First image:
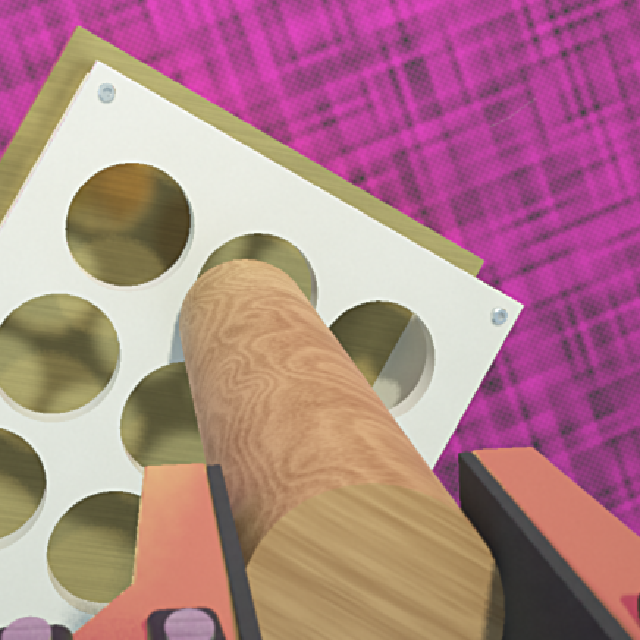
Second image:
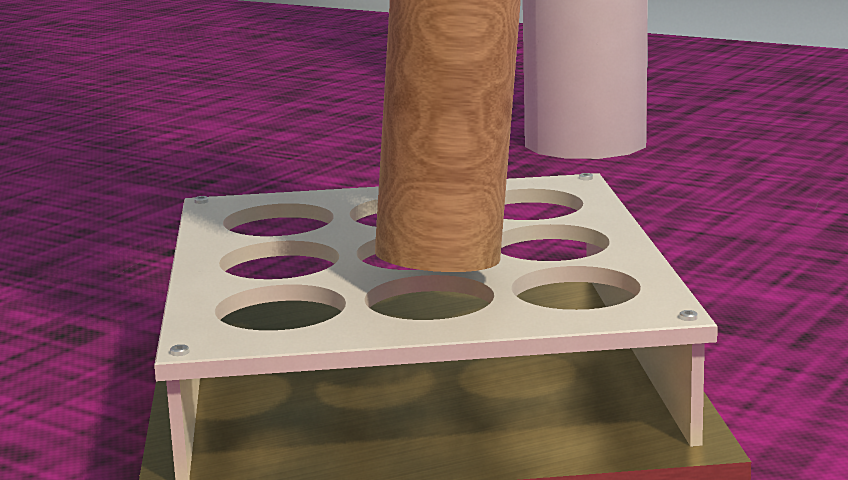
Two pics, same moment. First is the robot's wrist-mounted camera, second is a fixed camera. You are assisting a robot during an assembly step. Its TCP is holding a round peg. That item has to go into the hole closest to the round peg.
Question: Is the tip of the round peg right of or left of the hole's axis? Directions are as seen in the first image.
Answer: Left
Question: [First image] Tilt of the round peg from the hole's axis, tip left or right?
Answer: Right
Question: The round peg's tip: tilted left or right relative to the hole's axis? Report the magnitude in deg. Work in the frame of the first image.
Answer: 7° right
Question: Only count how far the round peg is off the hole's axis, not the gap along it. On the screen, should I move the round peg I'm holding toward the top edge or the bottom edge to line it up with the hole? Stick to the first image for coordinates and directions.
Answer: top
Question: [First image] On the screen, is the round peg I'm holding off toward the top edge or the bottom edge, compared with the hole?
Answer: bottom
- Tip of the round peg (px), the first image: (244, 324)
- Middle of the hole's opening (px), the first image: (256, 296)
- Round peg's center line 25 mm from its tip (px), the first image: (264, 368)
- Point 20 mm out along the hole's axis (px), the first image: (282, 325)
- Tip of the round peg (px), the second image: (437, 255)
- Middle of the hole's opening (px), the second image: (429, 296)
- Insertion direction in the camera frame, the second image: [0.03, 0.95, 0.30]
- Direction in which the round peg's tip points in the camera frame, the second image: [-0.07, 0.97, 0.23]
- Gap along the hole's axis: 9 mm
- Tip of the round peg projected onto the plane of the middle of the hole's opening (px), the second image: (438, 287)
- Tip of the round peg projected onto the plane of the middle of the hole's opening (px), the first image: (234, 311)
